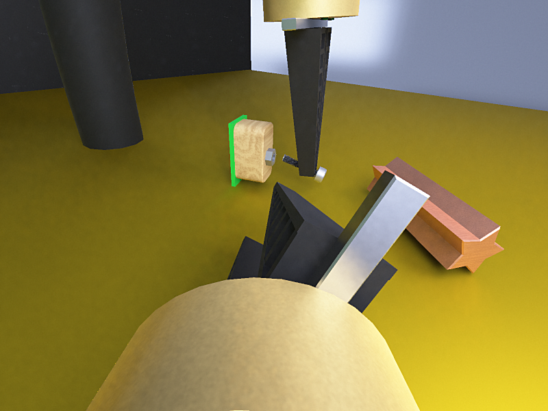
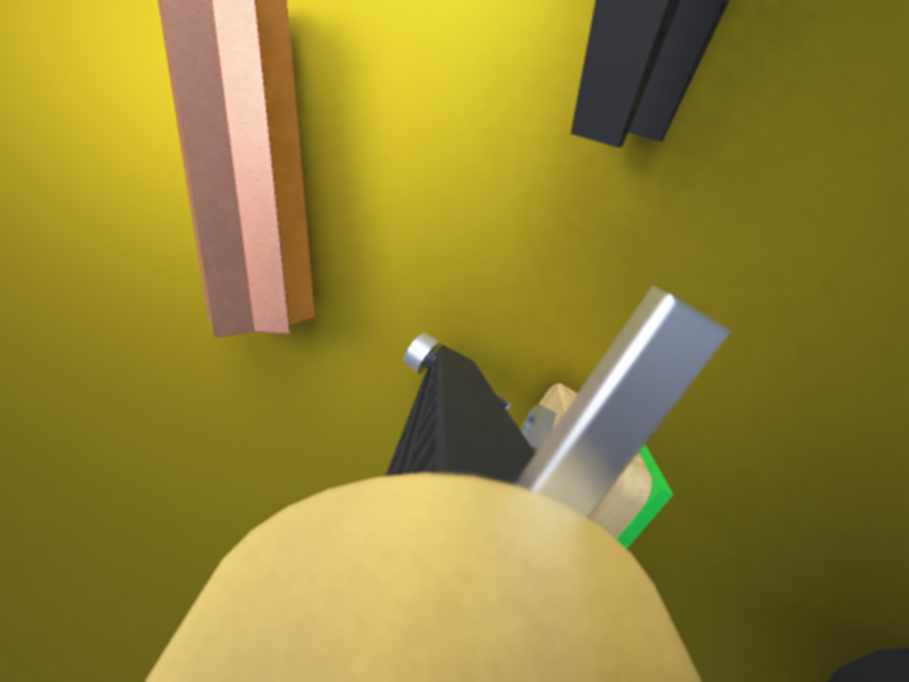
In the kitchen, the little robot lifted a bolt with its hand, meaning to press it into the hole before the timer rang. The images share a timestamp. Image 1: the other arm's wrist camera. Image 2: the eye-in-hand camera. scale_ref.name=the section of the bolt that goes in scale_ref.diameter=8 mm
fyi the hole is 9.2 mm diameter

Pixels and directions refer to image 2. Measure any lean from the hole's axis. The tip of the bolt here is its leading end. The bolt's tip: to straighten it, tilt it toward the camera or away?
Away, by 17°.
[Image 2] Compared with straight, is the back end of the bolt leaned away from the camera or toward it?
Away from the camera
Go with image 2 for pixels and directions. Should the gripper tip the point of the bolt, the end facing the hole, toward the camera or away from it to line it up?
Away from it
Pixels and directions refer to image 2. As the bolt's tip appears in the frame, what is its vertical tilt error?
Tip tilted down
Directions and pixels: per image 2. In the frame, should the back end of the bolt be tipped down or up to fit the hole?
down
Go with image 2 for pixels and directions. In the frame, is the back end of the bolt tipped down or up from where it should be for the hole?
up
